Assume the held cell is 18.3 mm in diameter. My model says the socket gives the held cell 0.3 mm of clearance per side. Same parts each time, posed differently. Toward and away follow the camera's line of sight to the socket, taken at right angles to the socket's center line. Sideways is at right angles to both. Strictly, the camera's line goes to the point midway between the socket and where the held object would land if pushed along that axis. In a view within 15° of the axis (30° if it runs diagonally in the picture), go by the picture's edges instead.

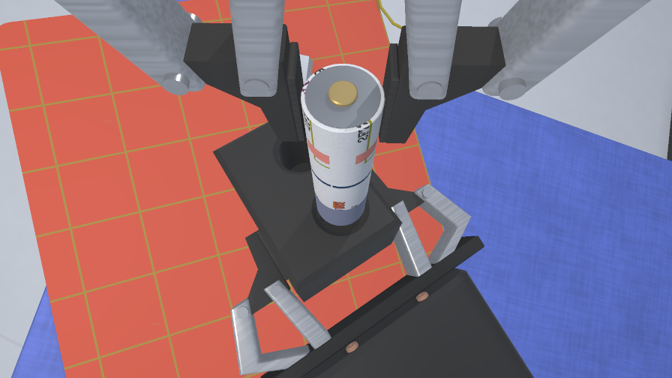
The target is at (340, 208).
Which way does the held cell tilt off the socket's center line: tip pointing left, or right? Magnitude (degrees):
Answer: 0°
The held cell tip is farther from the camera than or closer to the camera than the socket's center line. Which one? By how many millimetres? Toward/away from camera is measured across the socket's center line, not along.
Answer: 0.0 mm
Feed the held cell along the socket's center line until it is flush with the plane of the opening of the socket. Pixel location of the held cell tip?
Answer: (340, 208)
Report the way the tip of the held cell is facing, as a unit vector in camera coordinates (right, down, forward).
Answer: [0.01, 0.39, 0.92]

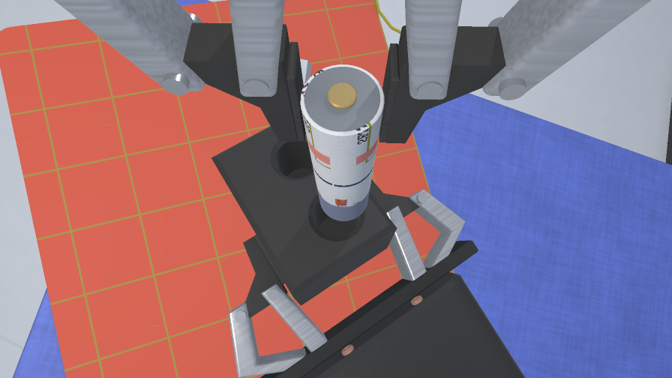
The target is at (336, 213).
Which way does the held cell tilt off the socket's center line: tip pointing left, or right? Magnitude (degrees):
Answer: 1° right
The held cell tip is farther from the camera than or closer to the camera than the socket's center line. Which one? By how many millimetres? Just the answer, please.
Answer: 3.0 mm farther
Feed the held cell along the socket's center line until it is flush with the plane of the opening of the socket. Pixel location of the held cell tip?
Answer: (343, 206)
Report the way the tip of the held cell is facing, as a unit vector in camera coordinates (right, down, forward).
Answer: [0.02, 0.36, 0.93]

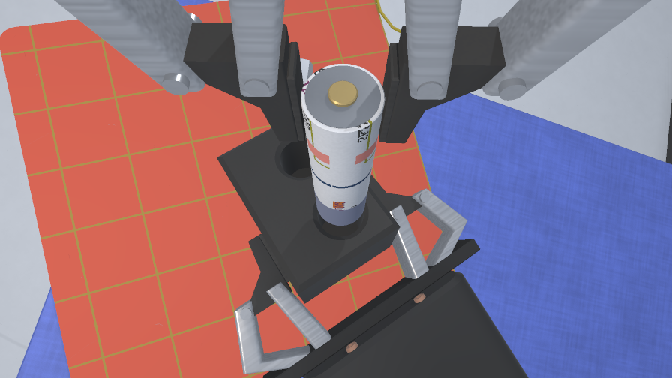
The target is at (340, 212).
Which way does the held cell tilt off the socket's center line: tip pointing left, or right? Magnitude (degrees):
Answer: 0°
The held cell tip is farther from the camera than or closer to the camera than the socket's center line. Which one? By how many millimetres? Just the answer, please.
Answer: 0.0 mm
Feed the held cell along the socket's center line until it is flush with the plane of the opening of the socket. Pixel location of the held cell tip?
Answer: (340, 212)
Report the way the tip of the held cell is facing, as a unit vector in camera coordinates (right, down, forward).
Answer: [0.01, 0.39, 0.92]

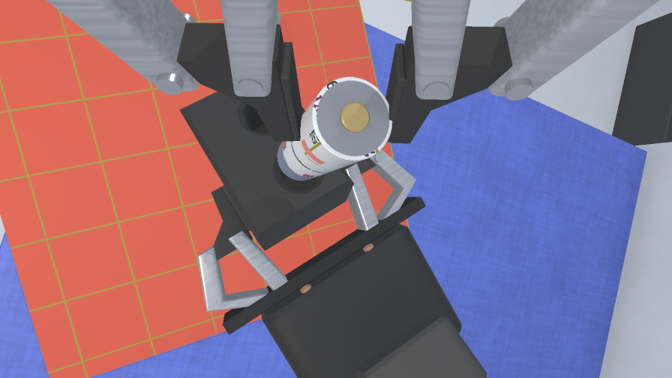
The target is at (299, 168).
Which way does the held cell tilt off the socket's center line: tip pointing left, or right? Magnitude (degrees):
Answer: 10° left
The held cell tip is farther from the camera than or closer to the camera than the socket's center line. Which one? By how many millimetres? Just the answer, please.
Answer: 1.9 mm closer
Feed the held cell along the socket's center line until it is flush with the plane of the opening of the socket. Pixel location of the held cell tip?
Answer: (300, 172)
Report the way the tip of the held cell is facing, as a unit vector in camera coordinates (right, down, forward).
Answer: [-0.27, 0.05, 0.96]

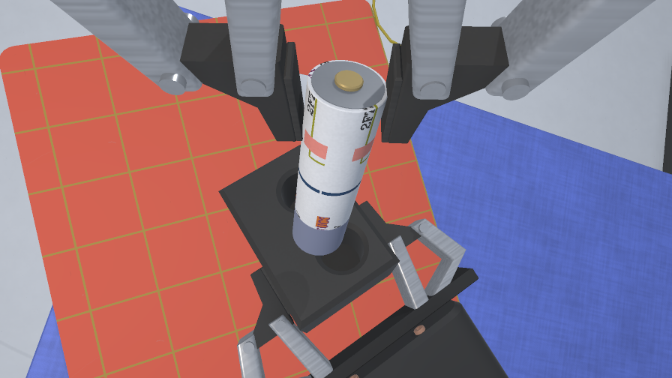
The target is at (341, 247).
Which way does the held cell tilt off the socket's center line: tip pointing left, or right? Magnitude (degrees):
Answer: 8° left
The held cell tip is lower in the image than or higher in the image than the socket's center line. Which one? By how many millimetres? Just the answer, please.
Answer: 0.1 mm lower
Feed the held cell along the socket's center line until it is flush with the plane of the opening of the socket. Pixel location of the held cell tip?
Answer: (320, 247)
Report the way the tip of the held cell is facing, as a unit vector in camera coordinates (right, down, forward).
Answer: [-0.14, 0.60, 0.79]

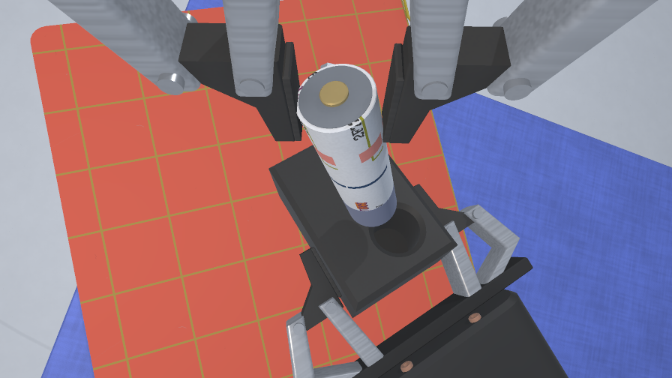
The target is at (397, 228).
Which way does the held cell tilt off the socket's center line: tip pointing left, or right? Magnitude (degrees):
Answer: 11° right
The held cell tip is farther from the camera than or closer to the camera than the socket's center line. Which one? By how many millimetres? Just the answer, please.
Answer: 1.6 mm farther
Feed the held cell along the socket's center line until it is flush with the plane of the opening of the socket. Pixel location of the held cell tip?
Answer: (369, 214)
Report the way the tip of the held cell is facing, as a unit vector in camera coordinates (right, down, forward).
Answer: [0.21, 0.40, 0.89]

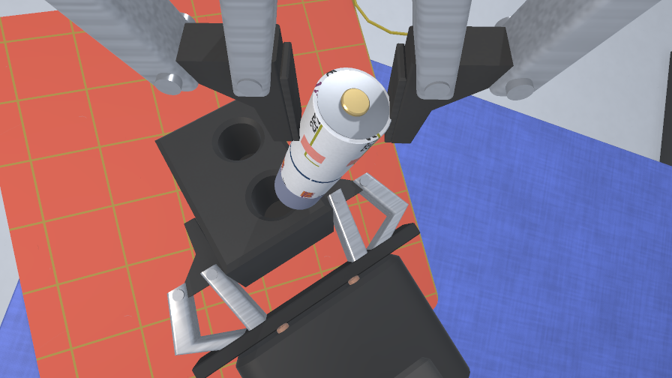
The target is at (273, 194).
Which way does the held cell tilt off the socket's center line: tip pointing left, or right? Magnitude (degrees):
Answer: 13° left
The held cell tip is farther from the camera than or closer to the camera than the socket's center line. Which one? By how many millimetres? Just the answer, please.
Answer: 4.8 mm closer
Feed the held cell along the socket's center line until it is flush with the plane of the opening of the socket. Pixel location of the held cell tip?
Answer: (301, 196)
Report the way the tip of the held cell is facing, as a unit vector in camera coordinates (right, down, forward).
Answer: [-0.28, 0.27, 0.92]

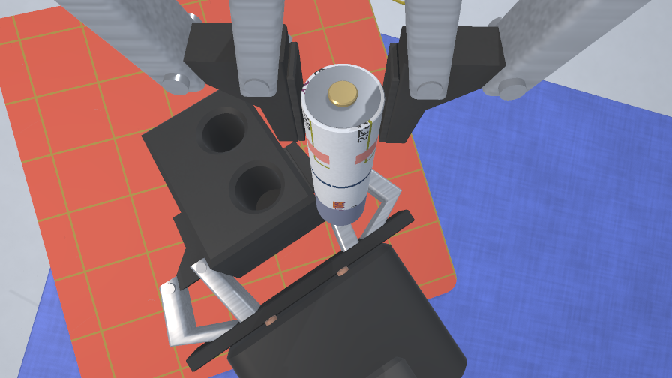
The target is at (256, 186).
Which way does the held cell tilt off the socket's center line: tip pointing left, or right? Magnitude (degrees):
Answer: 6° left
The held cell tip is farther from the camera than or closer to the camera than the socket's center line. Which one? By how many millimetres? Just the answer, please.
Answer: 24.3 mm closer
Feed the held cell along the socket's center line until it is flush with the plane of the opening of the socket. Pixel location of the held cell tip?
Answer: (341, 203)
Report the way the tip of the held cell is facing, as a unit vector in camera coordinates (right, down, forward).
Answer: [0.01, 0.39, 0.92]
